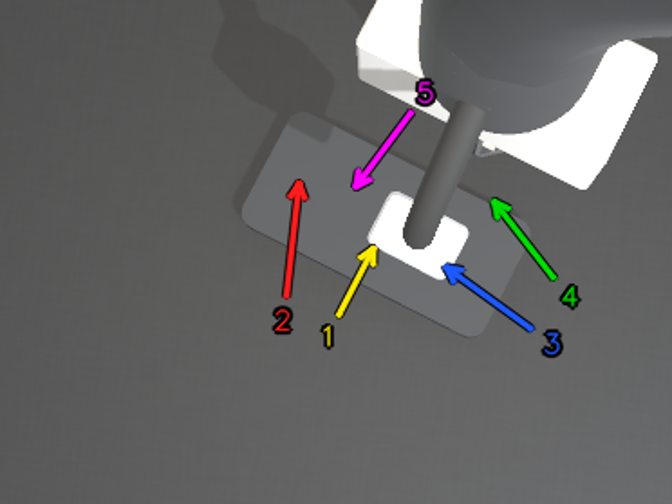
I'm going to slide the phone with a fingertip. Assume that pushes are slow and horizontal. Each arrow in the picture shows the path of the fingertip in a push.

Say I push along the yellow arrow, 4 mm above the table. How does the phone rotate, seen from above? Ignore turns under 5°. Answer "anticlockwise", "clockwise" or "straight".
straight
